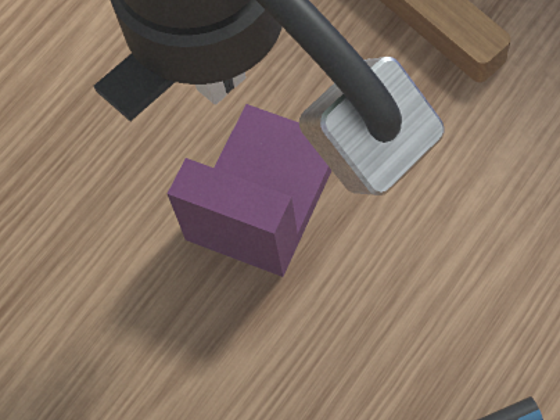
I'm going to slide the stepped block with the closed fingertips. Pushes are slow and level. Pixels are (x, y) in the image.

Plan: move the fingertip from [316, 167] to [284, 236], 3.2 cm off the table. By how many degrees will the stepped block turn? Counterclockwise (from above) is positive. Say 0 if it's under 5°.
-35
